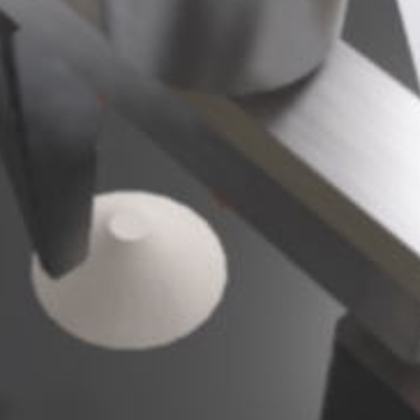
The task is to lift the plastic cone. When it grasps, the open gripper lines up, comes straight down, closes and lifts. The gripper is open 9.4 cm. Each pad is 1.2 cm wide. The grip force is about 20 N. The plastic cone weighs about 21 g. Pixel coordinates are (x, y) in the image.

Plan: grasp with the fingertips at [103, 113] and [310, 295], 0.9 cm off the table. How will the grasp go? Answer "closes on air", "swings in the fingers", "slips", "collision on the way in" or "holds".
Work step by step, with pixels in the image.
Way in: clear.
Between the pads: nothing. They close 0.4 cm short of it.
Answer: closes on air
